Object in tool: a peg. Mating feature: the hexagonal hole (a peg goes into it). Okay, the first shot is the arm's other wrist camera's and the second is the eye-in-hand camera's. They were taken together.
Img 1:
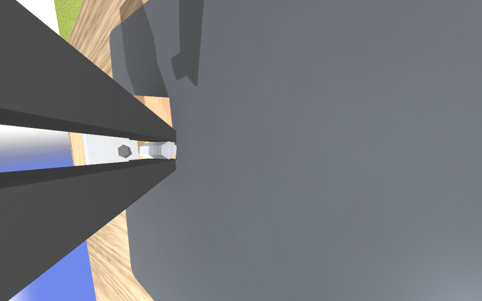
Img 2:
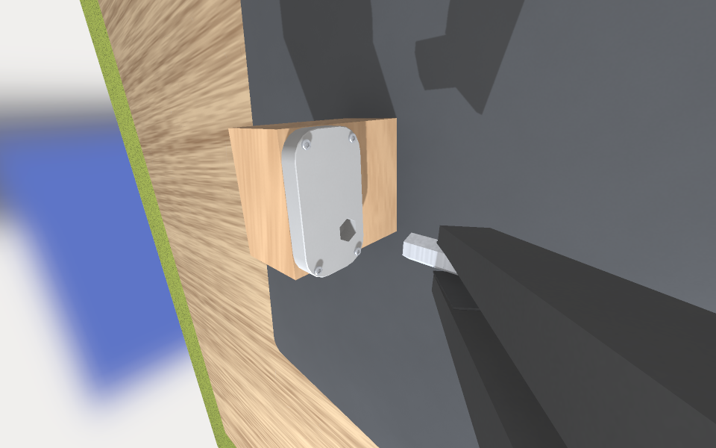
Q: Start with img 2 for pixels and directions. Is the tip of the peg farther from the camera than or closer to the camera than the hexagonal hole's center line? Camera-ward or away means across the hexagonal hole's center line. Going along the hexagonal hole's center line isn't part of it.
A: Farther
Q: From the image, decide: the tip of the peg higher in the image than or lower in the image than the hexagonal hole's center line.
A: Higher
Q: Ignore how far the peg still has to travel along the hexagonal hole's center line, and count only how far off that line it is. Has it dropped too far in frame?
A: No
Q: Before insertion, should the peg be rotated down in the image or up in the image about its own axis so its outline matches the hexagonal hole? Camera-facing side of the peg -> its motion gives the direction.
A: Down
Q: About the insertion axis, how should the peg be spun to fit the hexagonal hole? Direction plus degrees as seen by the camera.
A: CCW 7°
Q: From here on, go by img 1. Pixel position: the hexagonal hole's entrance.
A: (125, 151)
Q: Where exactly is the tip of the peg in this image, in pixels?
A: (146, 150)
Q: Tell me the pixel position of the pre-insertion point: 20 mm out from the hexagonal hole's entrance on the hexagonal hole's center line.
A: (135, 151)
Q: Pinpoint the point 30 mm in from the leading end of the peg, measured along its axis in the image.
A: (167, 150)
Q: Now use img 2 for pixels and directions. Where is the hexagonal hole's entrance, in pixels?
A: (348, 230)
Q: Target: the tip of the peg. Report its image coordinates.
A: (410, 245)
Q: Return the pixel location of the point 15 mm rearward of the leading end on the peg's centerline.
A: (443, 256)
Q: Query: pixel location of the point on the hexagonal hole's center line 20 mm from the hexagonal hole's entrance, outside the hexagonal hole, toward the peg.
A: (381, 240)
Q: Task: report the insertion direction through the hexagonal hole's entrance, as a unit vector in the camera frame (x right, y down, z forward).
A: [-0.72, -0.21, 0.66]
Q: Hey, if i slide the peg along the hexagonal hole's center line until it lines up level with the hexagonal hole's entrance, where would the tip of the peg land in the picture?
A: (352, 228)
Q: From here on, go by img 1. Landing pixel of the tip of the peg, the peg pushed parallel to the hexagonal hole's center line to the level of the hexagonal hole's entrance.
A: (129, 150)
